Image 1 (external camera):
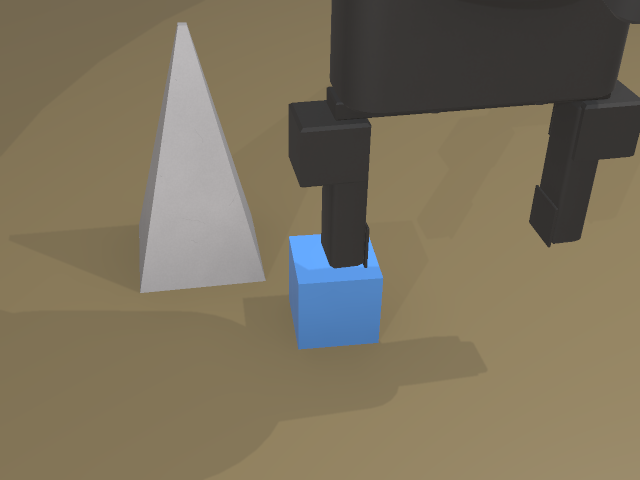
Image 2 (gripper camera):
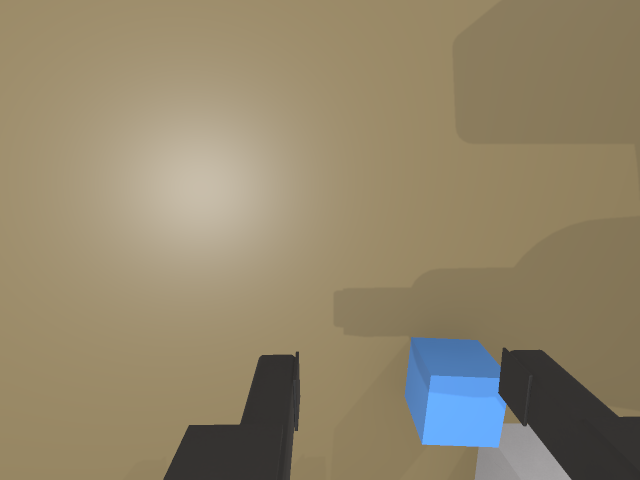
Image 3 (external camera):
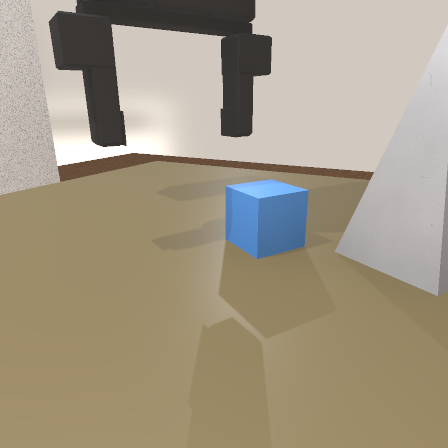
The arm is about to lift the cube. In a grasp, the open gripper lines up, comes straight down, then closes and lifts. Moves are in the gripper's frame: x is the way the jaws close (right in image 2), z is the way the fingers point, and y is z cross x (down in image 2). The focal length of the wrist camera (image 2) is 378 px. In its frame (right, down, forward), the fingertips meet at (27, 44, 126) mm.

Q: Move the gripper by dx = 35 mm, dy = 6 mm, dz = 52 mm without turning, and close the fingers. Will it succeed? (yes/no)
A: no

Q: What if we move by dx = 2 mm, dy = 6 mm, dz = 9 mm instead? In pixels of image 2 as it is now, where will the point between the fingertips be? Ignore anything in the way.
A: (400, 373)

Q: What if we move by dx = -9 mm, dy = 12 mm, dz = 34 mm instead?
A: (360, 354)

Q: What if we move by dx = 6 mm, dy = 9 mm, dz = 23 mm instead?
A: (402, 360)

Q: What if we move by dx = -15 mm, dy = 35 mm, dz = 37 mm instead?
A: (345, 395)

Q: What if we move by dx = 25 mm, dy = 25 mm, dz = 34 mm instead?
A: (437, 377)

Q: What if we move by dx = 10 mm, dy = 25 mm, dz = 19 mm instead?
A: (412, 401)

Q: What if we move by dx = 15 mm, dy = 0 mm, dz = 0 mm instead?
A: (443, 371)

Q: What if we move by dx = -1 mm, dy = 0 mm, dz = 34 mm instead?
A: (380, 326)
